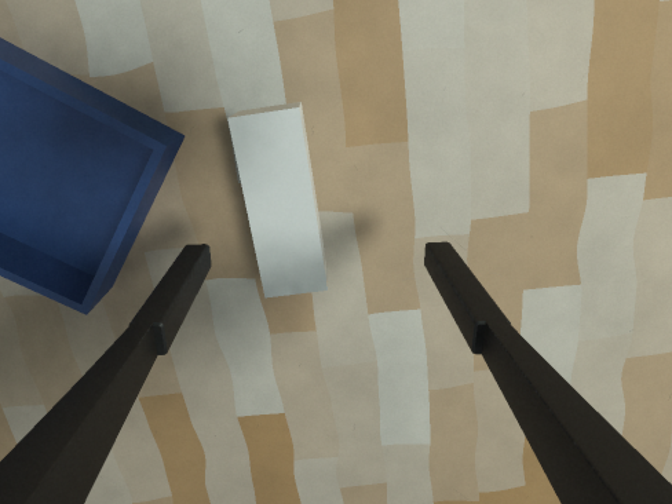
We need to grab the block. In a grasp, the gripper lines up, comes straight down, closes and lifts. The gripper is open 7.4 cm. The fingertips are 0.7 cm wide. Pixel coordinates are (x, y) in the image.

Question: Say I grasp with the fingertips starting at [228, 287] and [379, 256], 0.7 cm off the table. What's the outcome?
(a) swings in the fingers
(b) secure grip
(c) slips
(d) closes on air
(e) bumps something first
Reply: b
